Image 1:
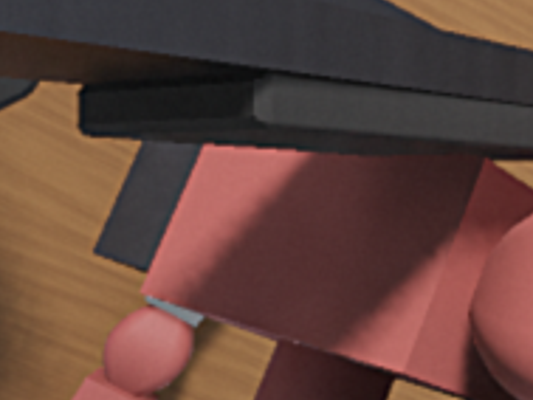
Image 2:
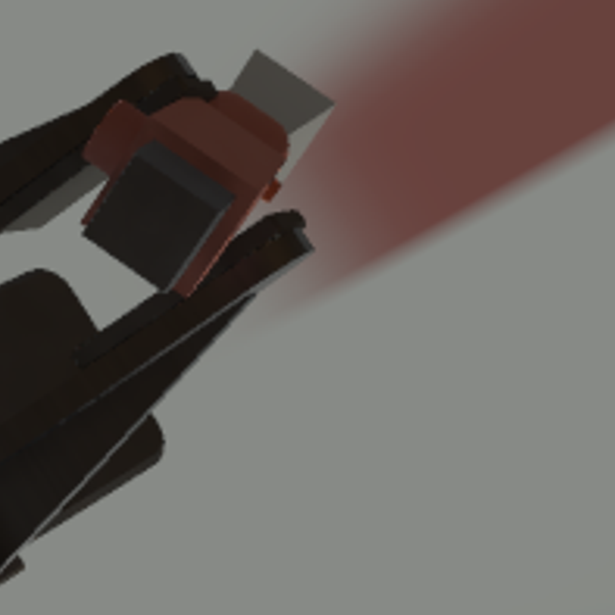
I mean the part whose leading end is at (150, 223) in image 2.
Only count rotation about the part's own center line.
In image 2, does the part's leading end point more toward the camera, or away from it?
toward
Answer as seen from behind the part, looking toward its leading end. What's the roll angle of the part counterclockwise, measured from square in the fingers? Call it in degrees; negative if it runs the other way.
-20
